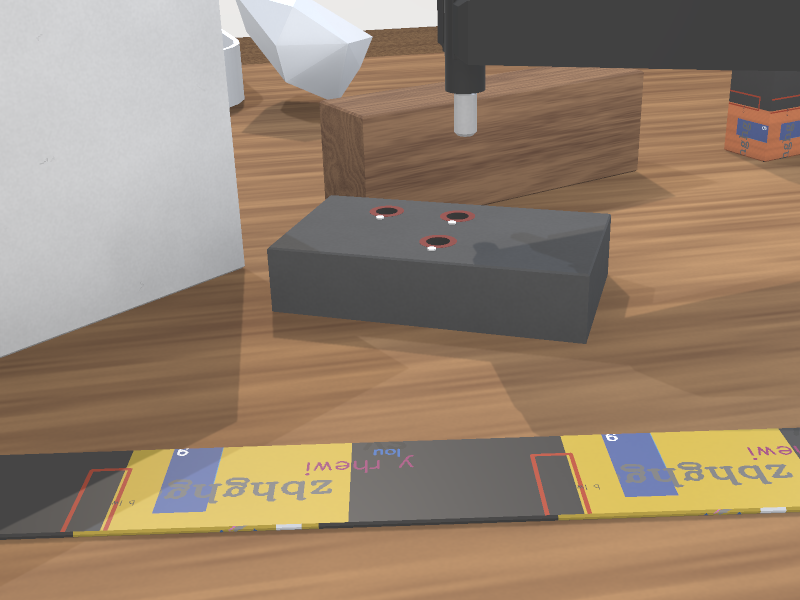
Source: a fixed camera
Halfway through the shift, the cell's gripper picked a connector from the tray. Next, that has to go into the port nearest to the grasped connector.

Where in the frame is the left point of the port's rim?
(446, 216)
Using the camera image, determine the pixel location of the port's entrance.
(457, 216)
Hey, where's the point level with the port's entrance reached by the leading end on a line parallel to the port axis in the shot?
(465, 218)
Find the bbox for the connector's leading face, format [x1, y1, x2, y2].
[457, 132, 473, 136]
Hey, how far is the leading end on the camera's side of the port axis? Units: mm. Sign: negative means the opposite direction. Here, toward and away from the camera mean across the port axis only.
2.0
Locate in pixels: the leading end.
(465, 134)
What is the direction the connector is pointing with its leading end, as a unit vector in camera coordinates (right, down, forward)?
[0.03, 0.92, 0.40]
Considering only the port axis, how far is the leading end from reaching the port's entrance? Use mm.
21.6 mm
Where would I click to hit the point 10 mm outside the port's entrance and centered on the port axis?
(457, 178)
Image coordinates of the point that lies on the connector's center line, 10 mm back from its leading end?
(465, 93)
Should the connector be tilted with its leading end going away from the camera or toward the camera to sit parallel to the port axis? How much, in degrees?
0°
